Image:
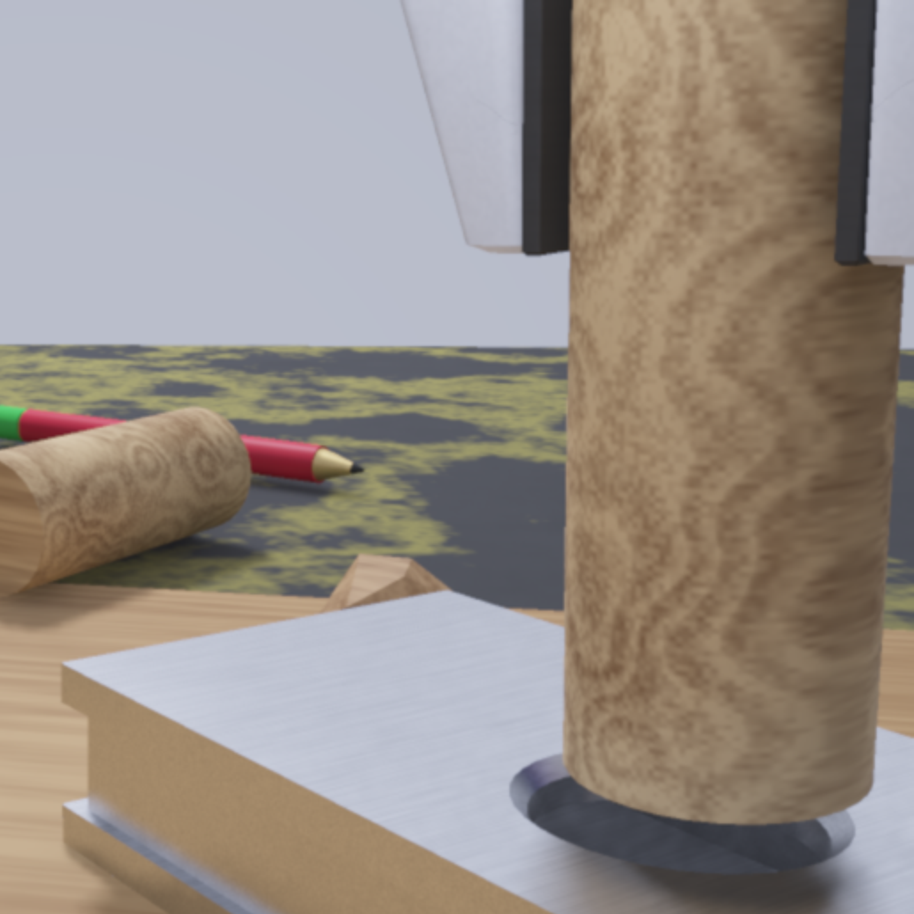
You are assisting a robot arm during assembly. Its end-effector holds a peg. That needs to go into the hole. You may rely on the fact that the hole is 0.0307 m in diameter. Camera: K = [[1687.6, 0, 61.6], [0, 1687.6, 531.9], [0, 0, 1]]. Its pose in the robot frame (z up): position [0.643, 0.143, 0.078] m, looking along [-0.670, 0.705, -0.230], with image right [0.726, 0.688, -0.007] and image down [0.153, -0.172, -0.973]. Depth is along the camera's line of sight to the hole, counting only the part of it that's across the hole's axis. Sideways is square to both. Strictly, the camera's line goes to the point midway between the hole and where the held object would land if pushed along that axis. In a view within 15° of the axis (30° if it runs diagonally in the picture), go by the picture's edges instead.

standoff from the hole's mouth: 5.1 mm
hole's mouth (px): [676, 804]
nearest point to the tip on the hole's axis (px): [680, 759]
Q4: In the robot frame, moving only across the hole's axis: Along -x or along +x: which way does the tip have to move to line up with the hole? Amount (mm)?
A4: -x, 3.2 mm
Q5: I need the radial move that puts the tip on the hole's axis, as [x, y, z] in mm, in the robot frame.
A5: [-3.2, -0.8, 0.0]
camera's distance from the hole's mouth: 19.4 cm
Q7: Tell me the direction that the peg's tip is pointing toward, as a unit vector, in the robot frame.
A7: [0.03, 0.04, -1.00]
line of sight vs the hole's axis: 69°
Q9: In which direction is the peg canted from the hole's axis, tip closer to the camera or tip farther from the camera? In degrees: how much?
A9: farther, 2°
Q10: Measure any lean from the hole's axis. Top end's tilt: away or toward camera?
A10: toward
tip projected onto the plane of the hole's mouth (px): [709, 810]
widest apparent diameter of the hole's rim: 307 px
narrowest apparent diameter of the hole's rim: 105 px
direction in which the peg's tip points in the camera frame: [0.06, 0.97, 0.24]
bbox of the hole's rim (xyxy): [528, 753, 833, 864]
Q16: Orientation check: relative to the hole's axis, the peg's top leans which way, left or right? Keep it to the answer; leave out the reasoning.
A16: left
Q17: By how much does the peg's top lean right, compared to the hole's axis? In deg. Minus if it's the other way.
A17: -3
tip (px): [713, 764]
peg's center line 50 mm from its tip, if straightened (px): [754, 285]
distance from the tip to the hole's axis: 3.3 mm
